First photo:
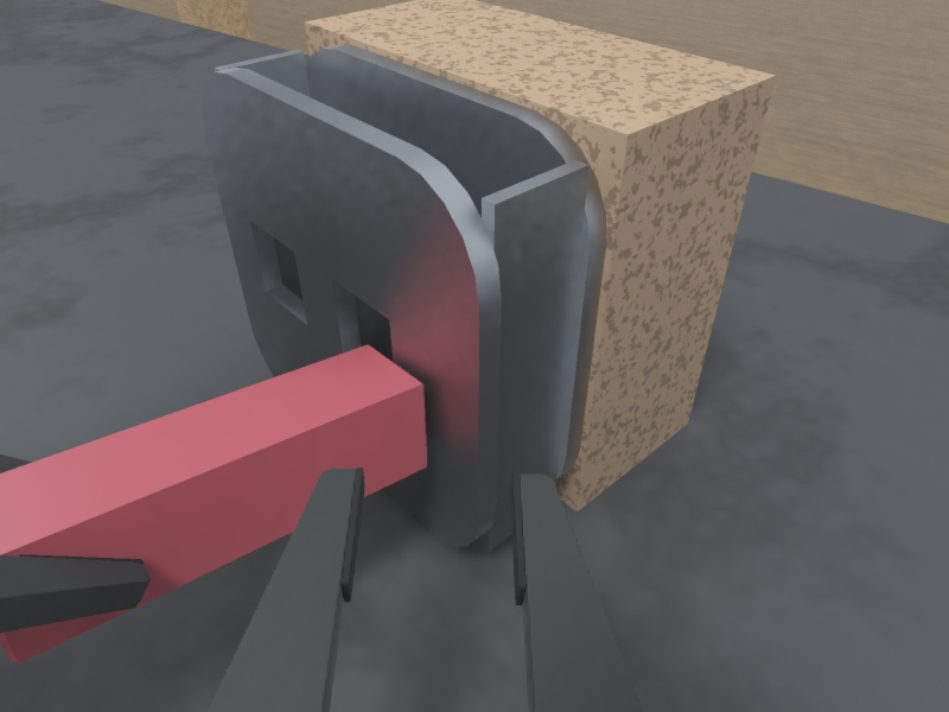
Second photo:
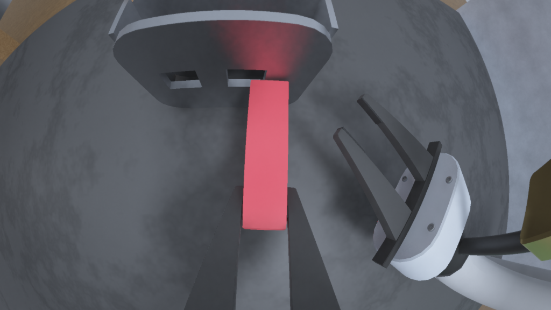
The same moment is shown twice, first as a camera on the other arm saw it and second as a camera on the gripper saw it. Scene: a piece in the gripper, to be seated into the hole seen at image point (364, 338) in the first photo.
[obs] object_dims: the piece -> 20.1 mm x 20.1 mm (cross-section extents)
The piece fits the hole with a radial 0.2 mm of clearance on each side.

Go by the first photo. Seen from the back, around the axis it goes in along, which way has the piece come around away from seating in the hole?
Counterclockwise
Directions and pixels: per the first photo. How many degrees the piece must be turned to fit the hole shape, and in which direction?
7° clockwise
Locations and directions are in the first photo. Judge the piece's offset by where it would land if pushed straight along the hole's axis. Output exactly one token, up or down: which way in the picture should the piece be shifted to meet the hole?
up
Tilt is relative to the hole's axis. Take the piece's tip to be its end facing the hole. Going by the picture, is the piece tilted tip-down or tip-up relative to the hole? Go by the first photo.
tip-down
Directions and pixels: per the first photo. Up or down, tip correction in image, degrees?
Up 6°
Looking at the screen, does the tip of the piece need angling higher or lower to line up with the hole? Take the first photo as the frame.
Higher
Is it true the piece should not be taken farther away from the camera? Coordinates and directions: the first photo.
No
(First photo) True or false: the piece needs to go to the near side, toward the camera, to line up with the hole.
False
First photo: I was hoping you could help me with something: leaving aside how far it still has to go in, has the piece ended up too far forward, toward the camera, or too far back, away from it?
forward
